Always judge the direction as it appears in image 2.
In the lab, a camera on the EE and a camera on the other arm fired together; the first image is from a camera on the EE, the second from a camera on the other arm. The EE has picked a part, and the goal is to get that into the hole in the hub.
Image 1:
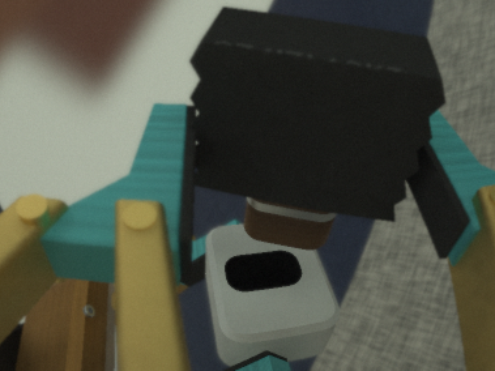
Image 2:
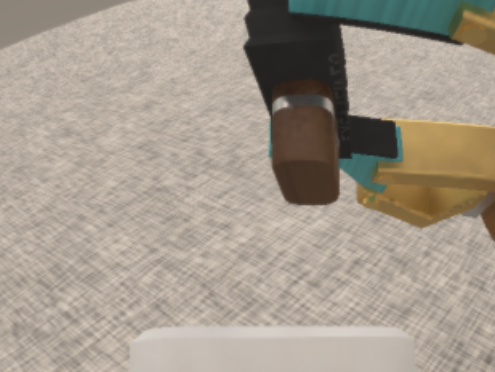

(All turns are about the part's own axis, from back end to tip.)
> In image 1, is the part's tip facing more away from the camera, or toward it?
Away
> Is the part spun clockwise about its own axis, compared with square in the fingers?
No
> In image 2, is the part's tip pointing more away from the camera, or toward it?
Toward
